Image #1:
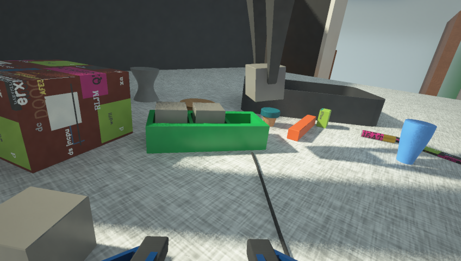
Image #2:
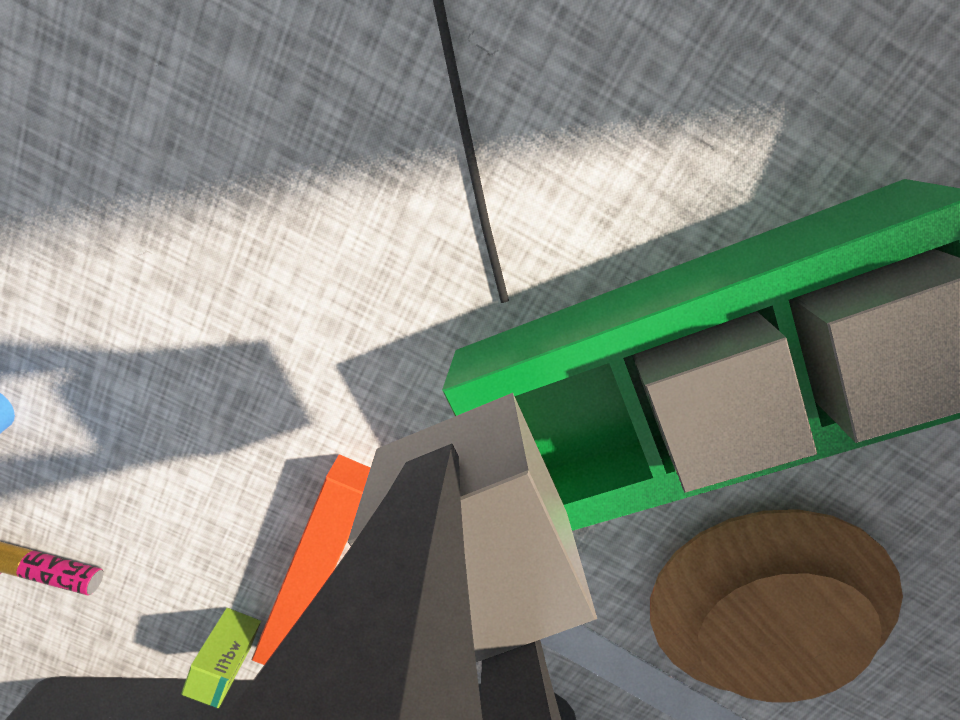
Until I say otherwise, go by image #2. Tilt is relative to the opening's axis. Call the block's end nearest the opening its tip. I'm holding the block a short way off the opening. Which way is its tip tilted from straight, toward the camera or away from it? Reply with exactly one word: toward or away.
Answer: away

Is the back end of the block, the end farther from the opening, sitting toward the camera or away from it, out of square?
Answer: Toward the camera

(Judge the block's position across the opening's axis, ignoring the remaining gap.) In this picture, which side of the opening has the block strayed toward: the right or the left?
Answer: It has strayed toward the left.

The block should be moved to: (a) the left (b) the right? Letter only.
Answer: b

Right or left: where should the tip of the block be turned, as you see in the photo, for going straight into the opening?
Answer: right

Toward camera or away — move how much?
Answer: 8.0 mm away from the camera.

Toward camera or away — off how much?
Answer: 8.0 mm toward the camera.
